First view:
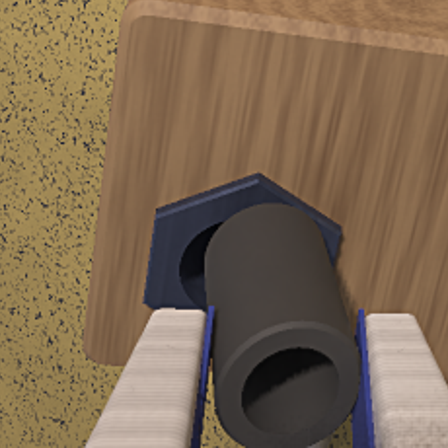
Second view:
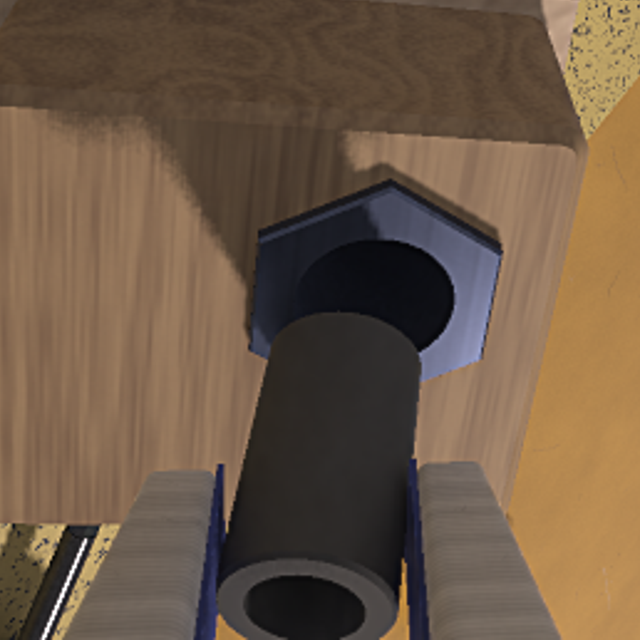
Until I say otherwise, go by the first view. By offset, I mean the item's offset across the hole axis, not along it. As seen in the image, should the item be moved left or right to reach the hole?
Left
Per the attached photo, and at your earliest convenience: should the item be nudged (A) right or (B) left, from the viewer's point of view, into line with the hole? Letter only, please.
B
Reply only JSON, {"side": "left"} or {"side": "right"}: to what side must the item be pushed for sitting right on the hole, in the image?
{"side": "left"}
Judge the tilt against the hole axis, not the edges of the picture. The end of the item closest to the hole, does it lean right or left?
It leans left.
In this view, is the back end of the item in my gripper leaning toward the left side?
No
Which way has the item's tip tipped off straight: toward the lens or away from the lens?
Away from the lens, by 8°.
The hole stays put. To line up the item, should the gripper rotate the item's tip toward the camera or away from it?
Rotate the tip 8° toward the camera.
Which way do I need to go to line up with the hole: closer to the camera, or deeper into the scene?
Deeper into the scene.
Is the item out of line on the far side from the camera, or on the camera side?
On the camera side, 5.2 mm.
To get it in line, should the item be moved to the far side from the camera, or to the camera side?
To the far side from the camera, 5.2 mm.
